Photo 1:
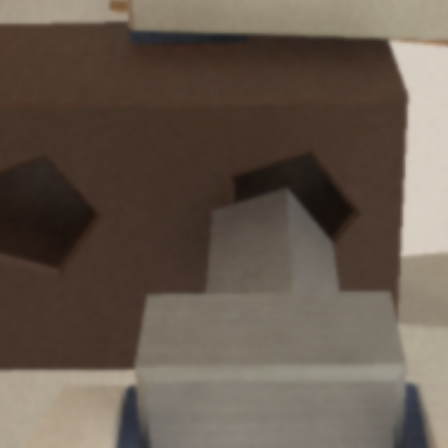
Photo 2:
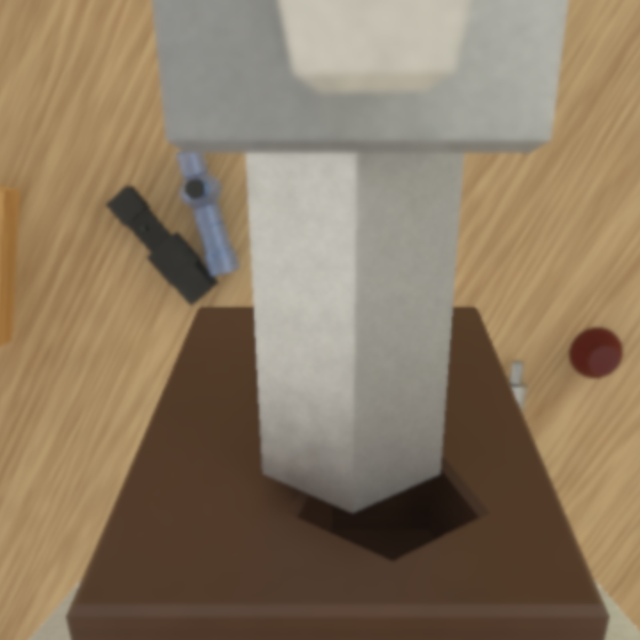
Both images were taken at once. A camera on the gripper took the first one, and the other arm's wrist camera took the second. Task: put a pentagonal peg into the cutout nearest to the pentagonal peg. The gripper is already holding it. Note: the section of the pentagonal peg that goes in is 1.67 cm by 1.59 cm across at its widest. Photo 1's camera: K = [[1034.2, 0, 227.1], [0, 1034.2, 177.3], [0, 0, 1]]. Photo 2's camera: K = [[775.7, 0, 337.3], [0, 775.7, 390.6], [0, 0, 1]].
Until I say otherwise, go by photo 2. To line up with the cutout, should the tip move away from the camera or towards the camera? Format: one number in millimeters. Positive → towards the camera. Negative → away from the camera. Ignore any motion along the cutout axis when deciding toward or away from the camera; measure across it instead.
+2.8

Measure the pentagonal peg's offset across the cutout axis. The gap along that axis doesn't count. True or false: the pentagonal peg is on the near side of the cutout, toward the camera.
False

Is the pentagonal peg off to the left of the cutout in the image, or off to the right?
It's off to the left.

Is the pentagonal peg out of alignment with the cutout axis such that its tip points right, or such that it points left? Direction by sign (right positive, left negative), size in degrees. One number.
0
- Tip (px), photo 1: (266, 244)
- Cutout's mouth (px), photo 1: (288, 214)
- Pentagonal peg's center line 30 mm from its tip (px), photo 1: (269, 379)
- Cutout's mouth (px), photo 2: (386, 493)
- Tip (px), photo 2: (351, 457)
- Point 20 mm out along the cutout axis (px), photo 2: (393, 296)
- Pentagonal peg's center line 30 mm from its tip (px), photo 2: (354, 139)
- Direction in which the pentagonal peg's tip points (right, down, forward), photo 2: [0.00, 0.88, 0.47]
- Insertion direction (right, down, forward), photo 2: [0.00, 0.88, 0.47]
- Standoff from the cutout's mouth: 2.2 mm
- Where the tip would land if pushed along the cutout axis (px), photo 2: (350, 476)
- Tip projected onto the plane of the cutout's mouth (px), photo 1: (266, 236)

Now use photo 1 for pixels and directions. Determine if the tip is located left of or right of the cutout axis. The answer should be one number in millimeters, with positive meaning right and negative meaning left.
-3.0

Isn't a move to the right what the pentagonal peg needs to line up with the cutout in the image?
Yes
